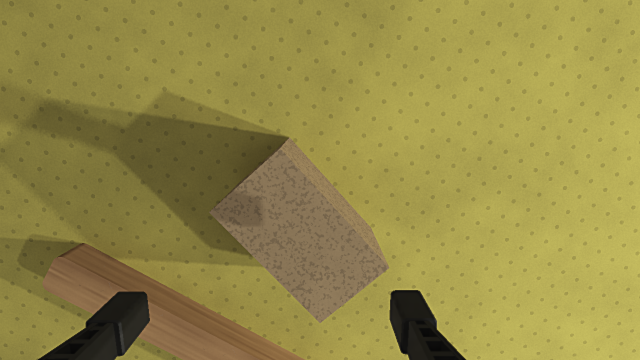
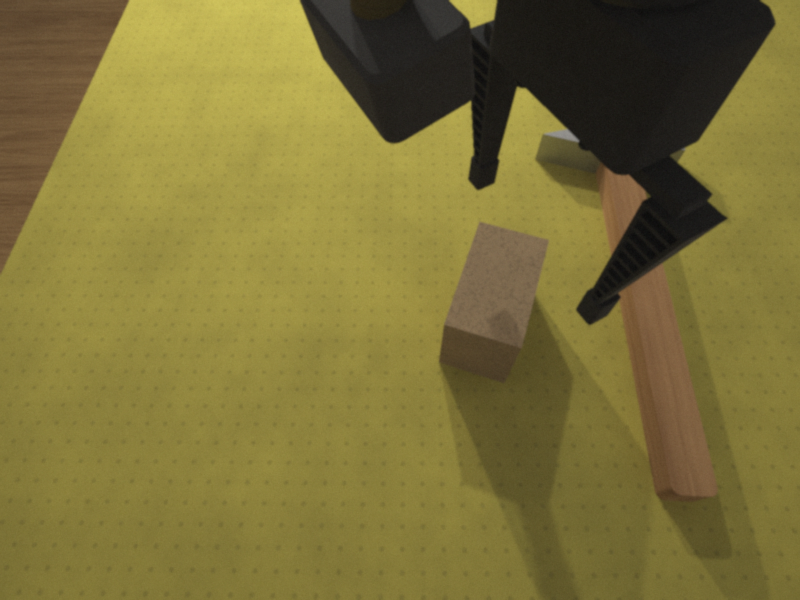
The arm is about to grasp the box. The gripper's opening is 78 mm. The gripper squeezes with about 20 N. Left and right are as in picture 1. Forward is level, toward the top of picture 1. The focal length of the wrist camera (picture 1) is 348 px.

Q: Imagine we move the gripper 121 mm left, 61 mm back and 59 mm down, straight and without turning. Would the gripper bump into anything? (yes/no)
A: no

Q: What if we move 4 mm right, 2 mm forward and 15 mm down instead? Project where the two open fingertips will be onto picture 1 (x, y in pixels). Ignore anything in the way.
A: (180, 279) and (393, 278)
